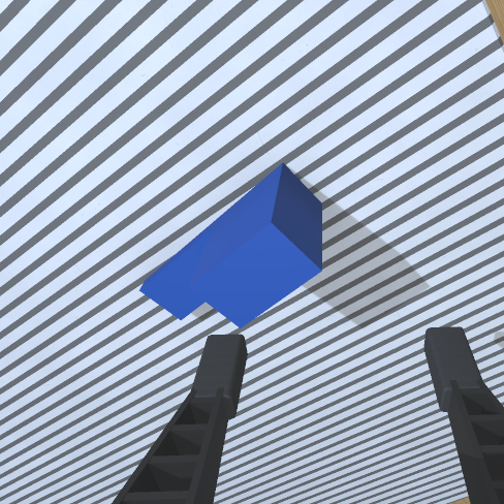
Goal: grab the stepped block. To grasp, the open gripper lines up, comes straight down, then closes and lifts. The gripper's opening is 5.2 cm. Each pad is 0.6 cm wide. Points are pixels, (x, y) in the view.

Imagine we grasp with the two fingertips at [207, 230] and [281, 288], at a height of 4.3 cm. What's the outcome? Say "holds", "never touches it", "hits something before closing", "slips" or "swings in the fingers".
holds
